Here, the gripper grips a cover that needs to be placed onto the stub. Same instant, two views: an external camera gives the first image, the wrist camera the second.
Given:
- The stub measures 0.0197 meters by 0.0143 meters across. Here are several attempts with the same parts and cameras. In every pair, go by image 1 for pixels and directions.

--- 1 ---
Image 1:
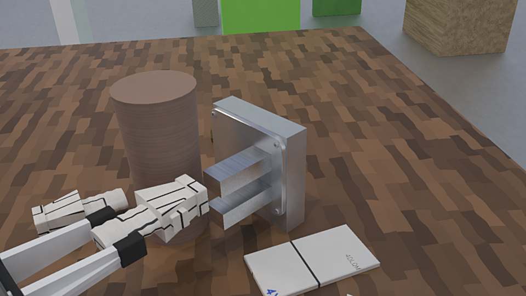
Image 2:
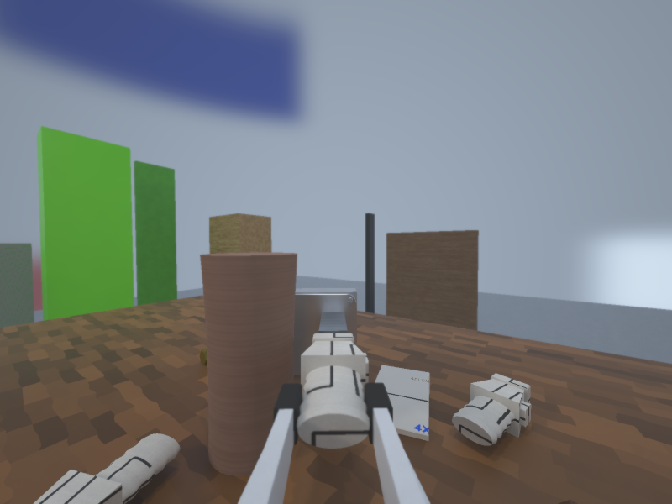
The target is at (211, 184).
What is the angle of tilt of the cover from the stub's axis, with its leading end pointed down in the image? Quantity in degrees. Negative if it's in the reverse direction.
0
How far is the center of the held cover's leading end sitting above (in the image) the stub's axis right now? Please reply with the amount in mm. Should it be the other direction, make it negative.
0.0
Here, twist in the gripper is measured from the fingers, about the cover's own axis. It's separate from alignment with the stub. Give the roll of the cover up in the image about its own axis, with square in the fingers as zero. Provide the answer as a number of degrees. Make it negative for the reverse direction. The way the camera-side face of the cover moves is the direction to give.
0
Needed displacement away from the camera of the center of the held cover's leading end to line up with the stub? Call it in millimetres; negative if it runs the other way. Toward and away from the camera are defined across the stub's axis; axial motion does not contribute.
0.0
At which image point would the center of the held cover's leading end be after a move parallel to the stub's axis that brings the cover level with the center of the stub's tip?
(211, 184)

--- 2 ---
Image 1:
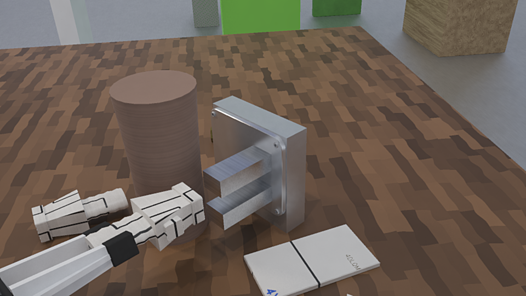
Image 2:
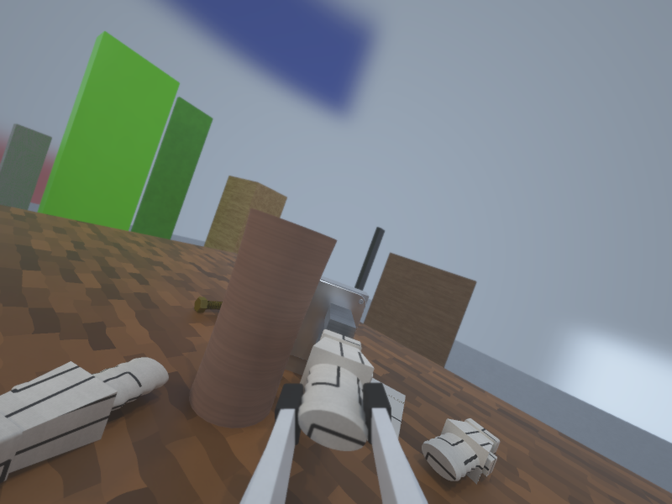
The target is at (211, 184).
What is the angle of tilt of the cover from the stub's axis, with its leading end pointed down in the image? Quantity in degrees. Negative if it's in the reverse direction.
2
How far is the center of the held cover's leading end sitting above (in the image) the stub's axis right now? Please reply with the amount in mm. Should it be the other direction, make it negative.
-4.0
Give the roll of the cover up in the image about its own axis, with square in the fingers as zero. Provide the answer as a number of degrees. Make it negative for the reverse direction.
-20
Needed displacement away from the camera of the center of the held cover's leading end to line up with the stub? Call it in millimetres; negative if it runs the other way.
-3.4
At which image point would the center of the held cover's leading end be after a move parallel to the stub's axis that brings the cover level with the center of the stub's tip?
(212, 190)

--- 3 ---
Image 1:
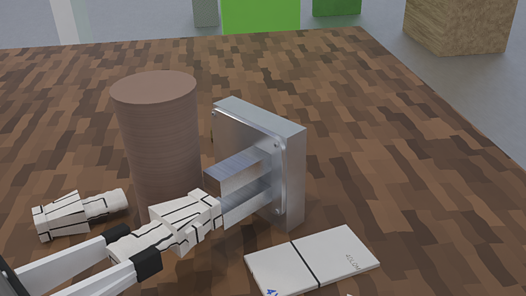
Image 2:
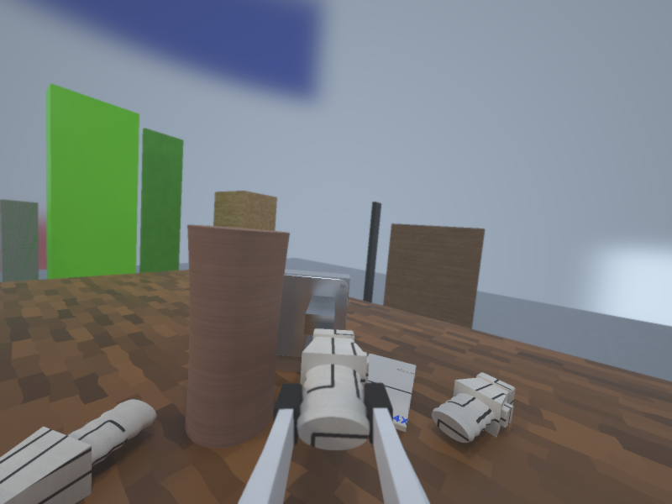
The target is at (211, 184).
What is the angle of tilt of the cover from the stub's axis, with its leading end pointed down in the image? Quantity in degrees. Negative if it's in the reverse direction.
0
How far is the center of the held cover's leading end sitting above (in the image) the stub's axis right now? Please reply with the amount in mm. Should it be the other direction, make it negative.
-12.7
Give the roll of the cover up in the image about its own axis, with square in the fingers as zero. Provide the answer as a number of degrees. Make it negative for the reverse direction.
-4
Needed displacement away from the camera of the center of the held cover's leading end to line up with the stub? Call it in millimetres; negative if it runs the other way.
2.4
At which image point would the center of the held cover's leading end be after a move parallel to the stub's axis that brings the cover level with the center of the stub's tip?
(221, 199)
